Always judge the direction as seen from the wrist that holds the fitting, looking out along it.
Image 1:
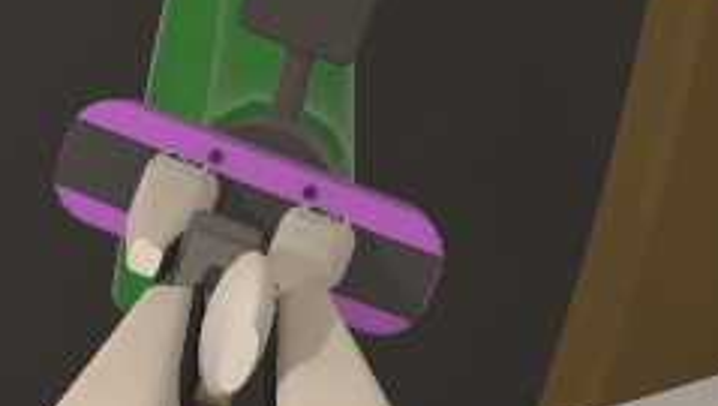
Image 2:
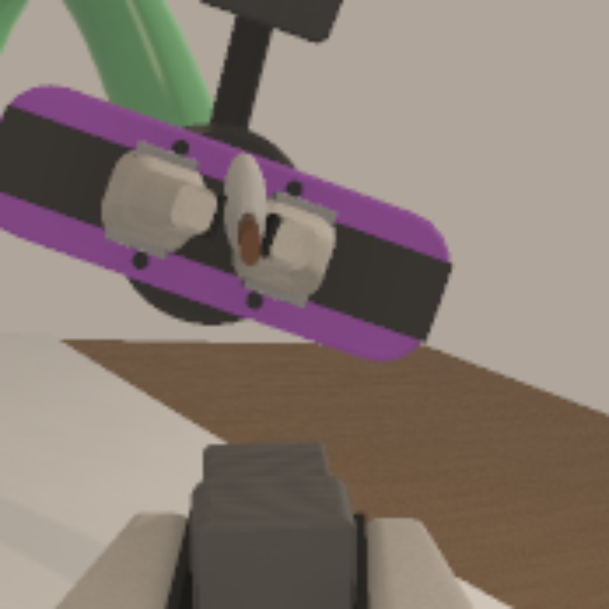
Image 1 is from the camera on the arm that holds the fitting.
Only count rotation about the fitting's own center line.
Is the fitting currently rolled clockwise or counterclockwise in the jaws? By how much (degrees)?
clockwise, 20°
